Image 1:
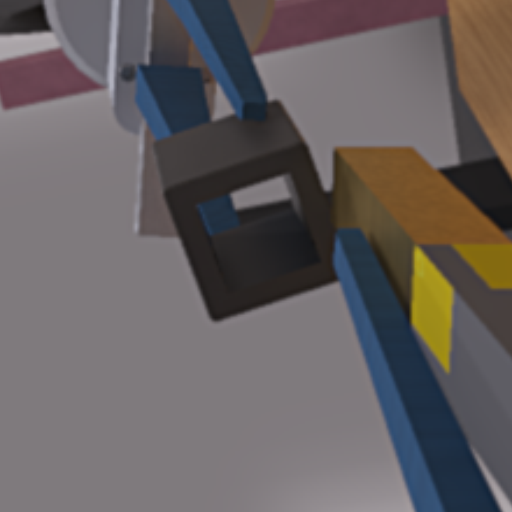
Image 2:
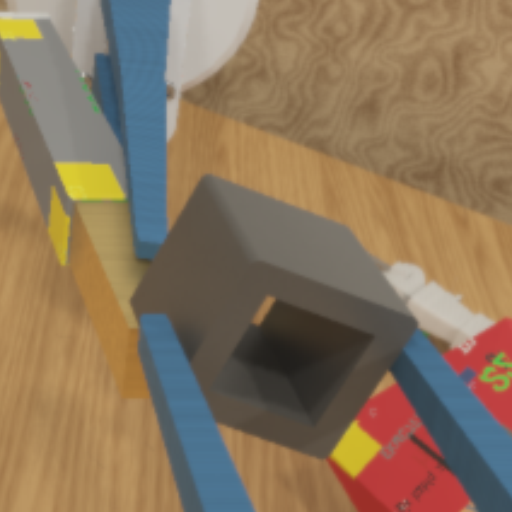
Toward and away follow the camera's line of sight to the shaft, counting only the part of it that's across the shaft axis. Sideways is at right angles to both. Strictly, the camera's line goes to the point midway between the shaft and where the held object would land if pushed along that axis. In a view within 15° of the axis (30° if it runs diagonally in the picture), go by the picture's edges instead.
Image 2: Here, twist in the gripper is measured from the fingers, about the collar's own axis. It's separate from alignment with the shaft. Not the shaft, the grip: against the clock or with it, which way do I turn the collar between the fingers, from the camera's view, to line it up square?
against

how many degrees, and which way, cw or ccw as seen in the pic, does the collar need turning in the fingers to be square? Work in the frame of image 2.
23° ccw

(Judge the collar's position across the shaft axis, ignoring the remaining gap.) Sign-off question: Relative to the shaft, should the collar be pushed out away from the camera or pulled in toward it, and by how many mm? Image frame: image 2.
Out away from the camera, 10 mm

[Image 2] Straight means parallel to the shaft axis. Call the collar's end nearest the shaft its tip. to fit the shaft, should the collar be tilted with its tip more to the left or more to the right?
left

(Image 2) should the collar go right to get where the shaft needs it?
no

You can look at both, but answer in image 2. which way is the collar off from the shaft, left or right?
right

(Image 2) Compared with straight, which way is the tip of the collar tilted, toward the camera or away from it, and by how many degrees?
Toward the camera, 2°

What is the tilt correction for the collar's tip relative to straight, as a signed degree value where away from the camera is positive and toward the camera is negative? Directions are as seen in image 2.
+2°

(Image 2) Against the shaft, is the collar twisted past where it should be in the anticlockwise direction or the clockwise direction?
clockwise
